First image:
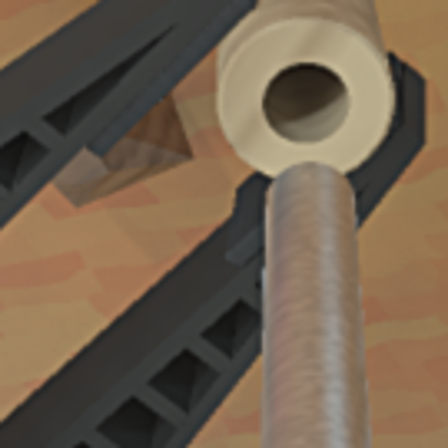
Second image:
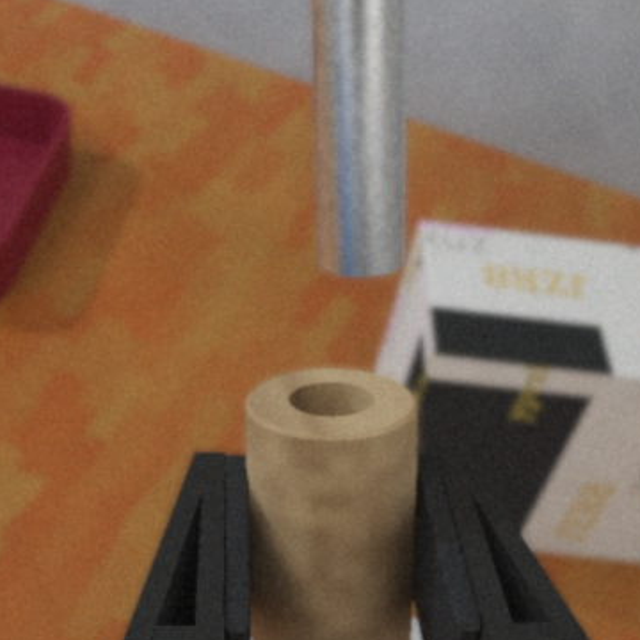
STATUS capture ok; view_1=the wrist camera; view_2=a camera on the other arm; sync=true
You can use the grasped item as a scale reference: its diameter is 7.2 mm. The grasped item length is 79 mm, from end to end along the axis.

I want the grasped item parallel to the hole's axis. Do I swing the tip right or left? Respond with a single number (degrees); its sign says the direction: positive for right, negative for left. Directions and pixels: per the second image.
-1
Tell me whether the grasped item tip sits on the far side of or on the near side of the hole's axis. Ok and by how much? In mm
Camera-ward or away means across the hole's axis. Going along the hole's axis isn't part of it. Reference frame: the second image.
2.5 mm to the near side
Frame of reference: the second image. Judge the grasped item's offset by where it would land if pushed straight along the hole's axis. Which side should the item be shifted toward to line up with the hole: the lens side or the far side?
the far side
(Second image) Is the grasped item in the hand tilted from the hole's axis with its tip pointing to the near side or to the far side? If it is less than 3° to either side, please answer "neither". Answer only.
neither
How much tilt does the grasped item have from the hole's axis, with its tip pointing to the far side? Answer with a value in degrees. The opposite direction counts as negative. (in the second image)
+1
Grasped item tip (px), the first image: (310, 202)
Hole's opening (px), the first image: (306, 103)
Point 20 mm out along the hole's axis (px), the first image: (316, 195)
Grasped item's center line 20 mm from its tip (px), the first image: (312, 312)
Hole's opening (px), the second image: (331, 398)
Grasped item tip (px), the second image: (361, 263)
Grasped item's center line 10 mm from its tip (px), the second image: (359, 144)
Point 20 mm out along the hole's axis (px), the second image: (331, 178)
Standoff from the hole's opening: 13.4 mm
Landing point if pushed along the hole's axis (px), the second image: (359, 410)
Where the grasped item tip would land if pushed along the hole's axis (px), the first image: (304, 140)
